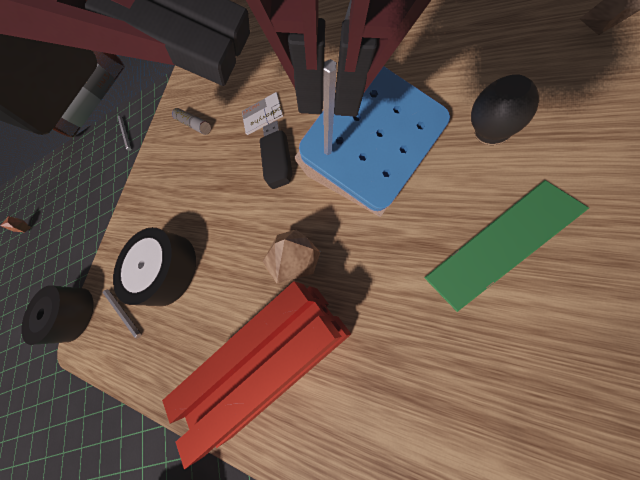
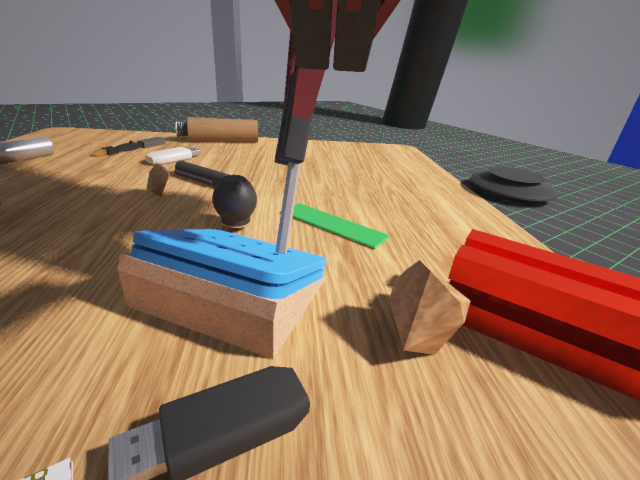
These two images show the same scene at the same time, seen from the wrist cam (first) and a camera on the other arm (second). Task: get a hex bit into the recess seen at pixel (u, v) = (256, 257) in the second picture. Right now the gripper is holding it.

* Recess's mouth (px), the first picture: (339, 140)
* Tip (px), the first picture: (327, 151)
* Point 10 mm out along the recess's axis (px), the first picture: (341, 131)
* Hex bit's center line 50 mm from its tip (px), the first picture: (329, 78)
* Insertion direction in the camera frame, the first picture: [0.01, 0.05, 1.00]
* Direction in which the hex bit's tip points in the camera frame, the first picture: [0.02, 0.10, 0.99]
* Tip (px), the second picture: (281, 252)
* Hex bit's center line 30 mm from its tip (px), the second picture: (293, 171)
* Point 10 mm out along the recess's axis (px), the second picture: (261, 231)
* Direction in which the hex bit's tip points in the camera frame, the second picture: [-0.16, 0.98, 0.13]
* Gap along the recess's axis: 4.2 mm
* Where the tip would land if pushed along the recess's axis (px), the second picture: (278, 263)
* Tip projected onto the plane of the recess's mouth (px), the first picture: (327, 154)

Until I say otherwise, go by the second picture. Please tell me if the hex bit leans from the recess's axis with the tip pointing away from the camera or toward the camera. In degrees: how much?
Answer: Away, 1 degree

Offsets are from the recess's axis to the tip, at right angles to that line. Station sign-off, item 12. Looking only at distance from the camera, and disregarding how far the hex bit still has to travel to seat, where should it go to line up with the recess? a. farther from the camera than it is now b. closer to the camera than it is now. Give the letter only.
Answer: a

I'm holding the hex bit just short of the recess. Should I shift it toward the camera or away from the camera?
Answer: I should shift it away from the camera.

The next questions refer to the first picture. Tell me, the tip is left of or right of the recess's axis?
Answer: Left

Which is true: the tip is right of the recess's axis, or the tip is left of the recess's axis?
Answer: Left
